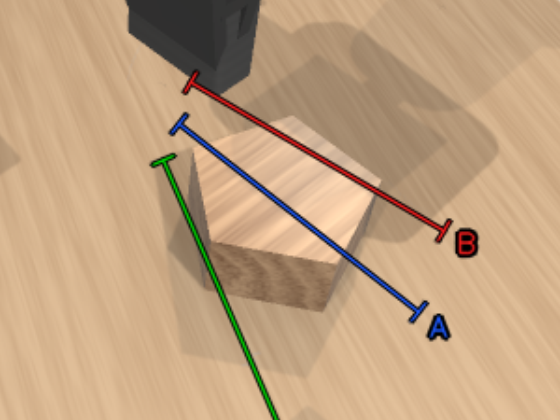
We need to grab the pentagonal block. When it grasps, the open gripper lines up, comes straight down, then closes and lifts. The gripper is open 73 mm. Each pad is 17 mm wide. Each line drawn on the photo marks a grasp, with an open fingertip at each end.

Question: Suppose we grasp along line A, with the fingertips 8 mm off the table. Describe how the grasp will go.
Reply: It's held firmly, and lifts cleanly.
